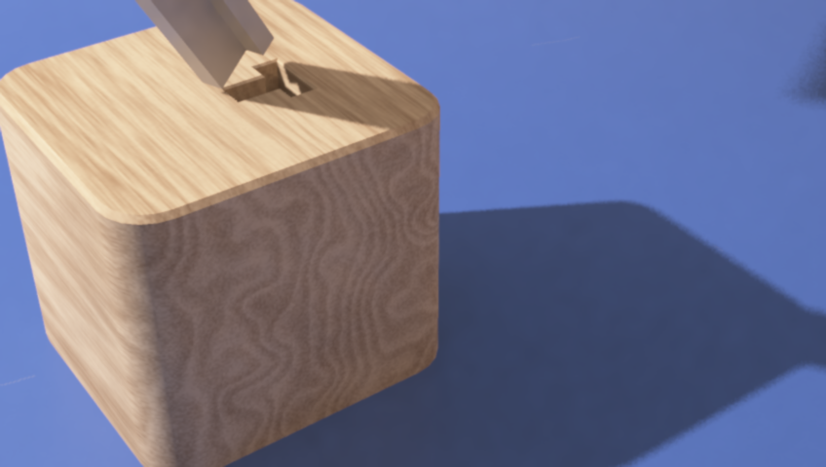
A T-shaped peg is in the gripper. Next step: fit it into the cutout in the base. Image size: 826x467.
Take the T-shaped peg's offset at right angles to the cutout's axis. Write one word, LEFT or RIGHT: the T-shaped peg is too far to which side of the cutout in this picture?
LEFT
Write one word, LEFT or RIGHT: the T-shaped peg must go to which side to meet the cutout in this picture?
RIGHT
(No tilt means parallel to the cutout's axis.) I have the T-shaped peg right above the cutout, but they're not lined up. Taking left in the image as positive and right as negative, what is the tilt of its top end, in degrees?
21°
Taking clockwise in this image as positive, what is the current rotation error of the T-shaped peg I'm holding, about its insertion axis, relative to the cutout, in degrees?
-21°
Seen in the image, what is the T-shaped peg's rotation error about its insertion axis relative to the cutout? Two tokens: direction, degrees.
anticlockwise 21
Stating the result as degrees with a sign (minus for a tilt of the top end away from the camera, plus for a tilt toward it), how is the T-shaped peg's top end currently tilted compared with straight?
+24°
